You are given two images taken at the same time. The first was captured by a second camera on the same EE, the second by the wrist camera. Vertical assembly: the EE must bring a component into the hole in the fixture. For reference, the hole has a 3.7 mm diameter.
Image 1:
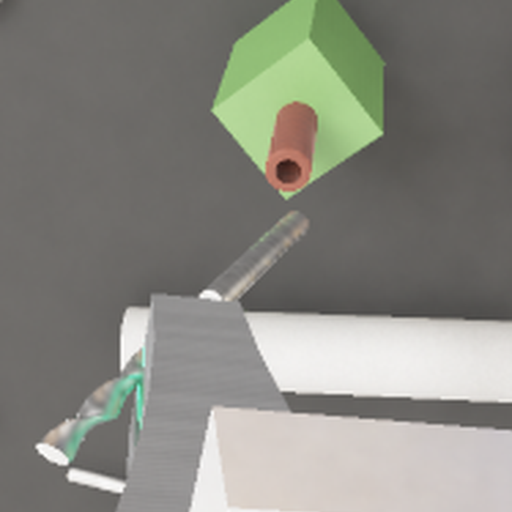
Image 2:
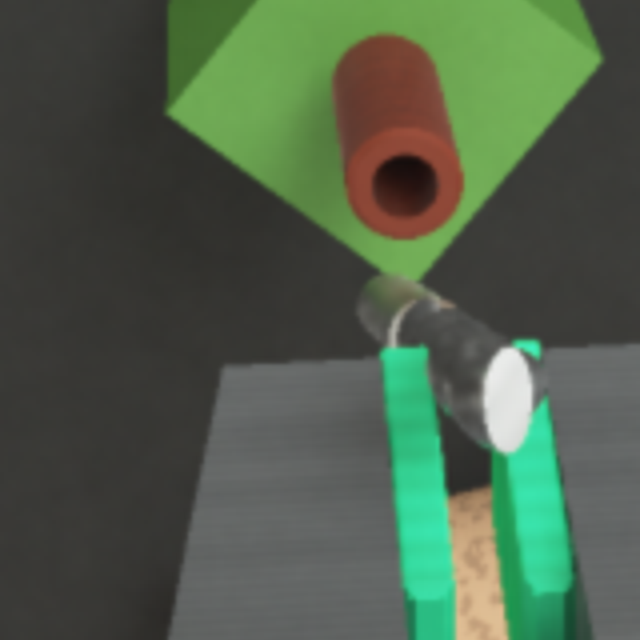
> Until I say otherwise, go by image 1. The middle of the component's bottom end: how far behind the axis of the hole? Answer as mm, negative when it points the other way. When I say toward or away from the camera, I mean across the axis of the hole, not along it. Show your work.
Image 1: leading end at [297, 222], hole at [288, 171]
Image 2: leading end at [390, 306], hole at [405, 186]
Let g be the gap along the axis, d the offset away from image 1's camera, and s the offset to the right in image 1
s ≈ 2.3 mm
In image 1 it looks 6.3 mm out along the axis: 0.4 g + 0.91 d - 0.02 s = 6.3
In image 2 it looks -1.9 mm across the axis (right is positive): -1.0 d - 0.09 s = -1.9
Solving: g = 12.0 mm, d = 1.7 mm
=> 1.7
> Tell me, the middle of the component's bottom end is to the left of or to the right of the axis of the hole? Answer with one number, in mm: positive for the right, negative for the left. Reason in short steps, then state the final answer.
Leading end at [297, 222], hole at [288, 171]
Gap along the axis ≈ 11.7 mm
Pushed straight in, it lands at [302, 185]
Its miss has a component of 16.8 px to the right
Scale that way ≈ 7.23 px/mm
Offset = 16.8 / 7.23 = 2.3 mm
=> 2.3
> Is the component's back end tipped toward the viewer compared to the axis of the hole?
Yes
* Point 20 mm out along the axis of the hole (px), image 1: [276, 236]
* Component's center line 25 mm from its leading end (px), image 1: [219, 296]
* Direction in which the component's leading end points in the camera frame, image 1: [0.43, -0.41, 0.81]
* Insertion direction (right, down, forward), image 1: [0.14, -0.51, 0.85]
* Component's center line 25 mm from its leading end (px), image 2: [425, 334]
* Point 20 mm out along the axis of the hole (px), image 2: [431, 317]
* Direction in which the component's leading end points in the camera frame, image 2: [-0.09, -0.05, 0.99]
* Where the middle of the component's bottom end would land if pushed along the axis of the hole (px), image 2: [377, 230]
